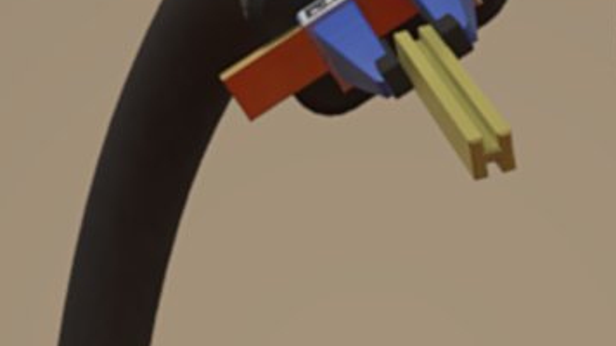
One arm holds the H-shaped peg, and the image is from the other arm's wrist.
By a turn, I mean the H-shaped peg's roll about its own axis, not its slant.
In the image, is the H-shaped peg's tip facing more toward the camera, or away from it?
Toward

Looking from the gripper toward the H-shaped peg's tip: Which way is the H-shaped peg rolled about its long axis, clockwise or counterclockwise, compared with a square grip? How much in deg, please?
Counterclockwise, 19°

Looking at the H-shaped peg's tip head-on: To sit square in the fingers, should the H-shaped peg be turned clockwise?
No

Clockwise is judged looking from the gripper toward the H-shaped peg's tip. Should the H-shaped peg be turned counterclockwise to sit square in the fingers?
No
